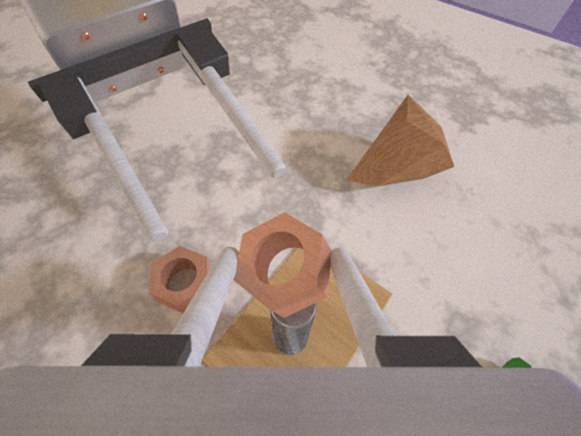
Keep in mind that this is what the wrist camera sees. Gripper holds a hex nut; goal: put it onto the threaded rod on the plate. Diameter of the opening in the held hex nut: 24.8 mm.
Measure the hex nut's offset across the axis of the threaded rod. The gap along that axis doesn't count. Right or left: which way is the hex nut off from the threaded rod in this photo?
It's off to the left.

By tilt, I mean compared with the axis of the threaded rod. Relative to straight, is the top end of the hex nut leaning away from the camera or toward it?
It leans 6 degrees toward the camera.

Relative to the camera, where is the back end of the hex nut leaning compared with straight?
Toward the camera

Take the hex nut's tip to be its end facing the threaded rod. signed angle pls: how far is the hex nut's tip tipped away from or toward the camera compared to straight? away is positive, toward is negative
+6°

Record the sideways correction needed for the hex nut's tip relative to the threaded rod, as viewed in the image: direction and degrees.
Left, 19°

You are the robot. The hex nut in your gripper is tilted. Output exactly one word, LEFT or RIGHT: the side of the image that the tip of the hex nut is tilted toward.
RIGHT

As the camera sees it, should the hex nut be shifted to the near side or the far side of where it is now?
the near side

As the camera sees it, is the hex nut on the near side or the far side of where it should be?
the far side
